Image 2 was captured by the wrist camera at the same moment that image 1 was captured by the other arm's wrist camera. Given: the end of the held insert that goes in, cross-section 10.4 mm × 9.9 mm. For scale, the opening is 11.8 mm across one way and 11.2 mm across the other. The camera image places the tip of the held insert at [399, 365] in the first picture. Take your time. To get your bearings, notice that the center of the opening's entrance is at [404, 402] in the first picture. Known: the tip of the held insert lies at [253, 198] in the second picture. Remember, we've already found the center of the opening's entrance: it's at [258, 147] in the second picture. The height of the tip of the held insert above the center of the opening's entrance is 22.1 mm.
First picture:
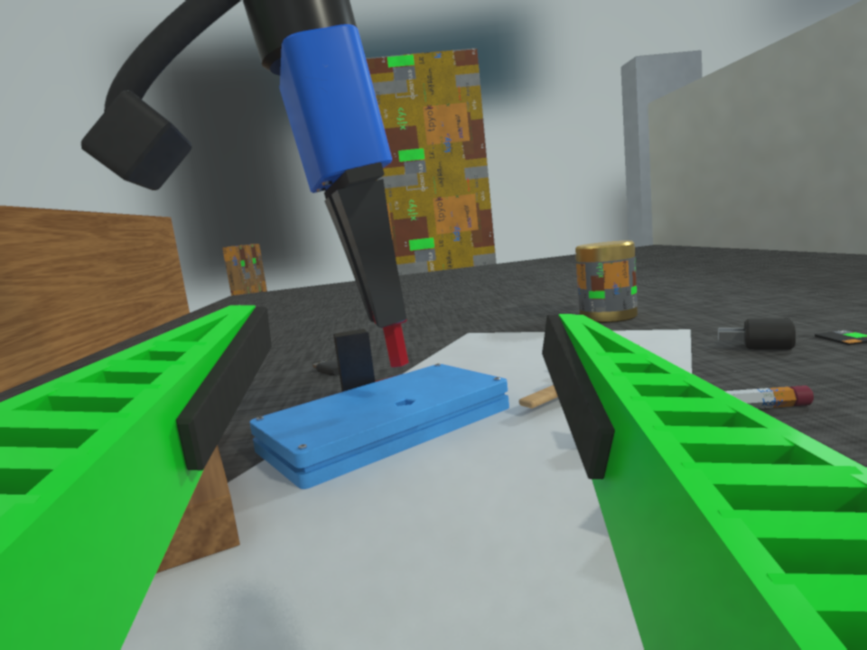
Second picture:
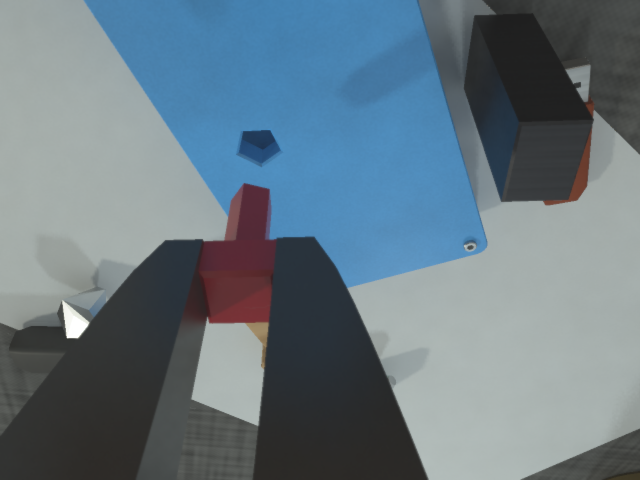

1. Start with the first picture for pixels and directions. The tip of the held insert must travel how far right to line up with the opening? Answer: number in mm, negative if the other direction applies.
0
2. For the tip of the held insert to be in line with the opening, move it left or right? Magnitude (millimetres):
0 mm
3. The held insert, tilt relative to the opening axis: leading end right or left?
right
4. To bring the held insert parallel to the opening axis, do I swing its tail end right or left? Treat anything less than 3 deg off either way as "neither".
right
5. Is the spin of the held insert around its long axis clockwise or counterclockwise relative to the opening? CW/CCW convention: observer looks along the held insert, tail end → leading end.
clockwise
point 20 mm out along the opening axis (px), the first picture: [400, 368]
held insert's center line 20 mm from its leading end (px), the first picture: [392, 331]
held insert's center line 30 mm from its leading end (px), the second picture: [242, 282]
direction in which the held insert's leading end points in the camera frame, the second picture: [-0.01, -0.64, 0.77]
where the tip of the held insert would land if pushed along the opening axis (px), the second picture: [258, 146]
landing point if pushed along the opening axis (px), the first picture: [404, 402]
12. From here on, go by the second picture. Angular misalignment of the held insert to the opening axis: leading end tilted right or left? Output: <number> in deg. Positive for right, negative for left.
1
